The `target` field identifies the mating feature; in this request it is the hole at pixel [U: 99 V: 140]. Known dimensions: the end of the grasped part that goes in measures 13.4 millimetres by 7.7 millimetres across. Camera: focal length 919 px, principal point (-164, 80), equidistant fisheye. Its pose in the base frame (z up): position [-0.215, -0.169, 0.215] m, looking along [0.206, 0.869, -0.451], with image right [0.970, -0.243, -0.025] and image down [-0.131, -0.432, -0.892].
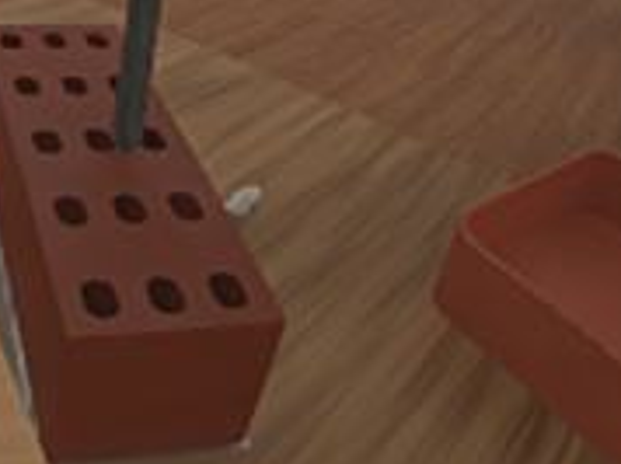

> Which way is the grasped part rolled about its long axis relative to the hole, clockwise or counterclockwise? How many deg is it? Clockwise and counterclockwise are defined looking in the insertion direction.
Unclear from this view: somewhere between 4 degrees clockwise and 34 degrees counterclockwise. A closer look or another angle would help.

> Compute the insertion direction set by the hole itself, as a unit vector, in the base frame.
[0.00, 0.00, -1.00]

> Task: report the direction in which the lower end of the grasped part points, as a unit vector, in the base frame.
[-0.04, -0.04, -1.00]

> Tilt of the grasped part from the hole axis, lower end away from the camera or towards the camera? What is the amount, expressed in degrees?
3 degrees towards

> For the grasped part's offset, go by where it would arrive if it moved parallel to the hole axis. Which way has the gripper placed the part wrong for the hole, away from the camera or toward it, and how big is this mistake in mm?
Toward the camera, 6.1 mm.

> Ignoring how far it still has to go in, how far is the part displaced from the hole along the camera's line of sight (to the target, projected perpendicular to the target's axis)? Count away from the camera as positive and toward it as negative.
-6.1 mm

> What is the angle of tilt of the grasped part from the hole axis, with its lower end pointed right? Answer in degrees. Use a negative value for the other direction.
-1
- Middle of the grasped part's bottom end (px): (123, 146)
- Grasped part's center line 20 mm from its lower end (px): (133, 87)
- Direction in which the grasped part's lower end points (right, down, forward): [-0.01, 0.91, 0.41]
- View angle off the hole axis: 60 degrees
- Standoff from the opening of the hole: 2.6 mm
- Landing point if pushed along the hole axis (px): (122, 153)
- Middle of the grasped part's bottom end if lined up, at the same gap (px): (100, 133)
